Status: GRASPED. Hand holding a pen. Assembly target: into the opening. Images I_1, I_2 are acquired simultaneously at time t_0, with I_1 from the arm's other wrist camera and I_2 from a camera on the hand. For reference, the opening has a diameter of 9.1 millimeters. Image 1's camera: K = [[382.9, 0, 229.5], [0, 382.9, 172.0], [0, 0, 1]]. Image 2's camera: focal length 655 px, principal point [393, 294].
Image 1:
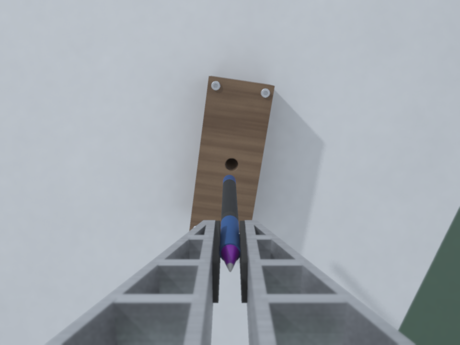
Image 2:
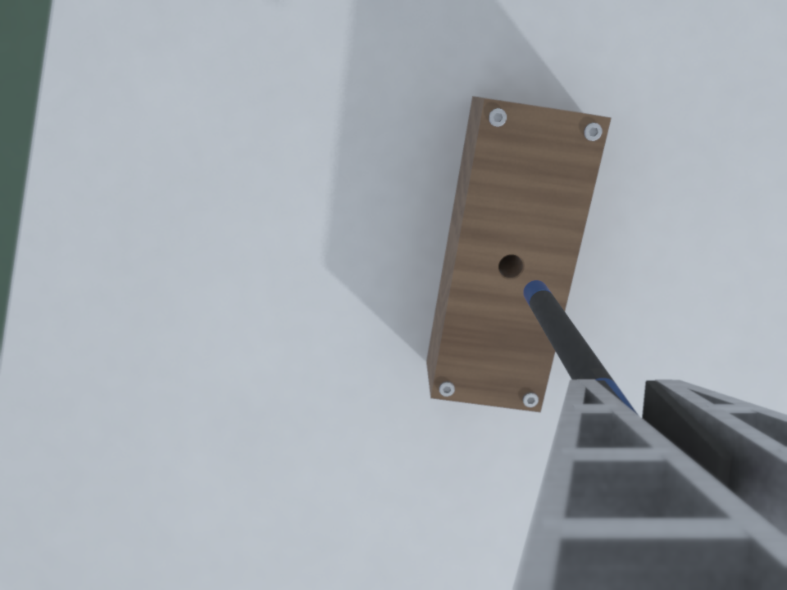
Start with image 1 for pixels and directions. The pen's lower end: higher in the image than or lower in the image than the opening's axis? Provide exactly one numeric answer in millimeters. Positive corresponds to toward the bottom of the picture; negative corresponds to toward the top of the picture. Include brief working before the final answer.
Leading end at [229, 180], opening at [231, 164]
Gap along the axis ≈ 34.7 mm
Pushed straight in, it lands at [229, 167]
Its miss has a component of 2.5 px toward the bottom of the picture
Scale that way ≈ 1.39 px/mm
Offset = 2.5 / 1.39 = 1.8 mm
=> 1.8

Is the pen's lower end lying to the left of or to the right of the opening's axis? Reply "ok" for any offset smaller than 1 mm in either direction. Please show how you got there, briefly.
Leading end at [229, 180], opening at [231, 164]
Gap along the axis ≈ 34.7 mm
Pushed straight in, it lands at [229, 167]
Its miss has a component of 2.1 px to the left
Scale that way ≈ 1.43 px/mm
Offset = 2.1 / 1.43 = 1.5 mm
=> Left
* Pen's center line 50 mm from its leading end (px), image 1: [229, 207]
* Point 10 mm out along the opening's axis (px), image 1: [231, 168]
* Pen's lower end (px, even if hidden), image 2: [534, 290]
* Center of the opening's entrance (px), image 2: [510, 266]
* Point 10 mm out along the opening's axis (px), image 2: [515, 274]
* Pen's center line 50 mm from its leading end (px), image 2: [575, 354]
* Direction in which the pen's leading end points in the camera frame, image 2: [0.00, -0.32, 0.95]
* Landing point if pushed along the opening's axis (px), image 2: [515, 261]
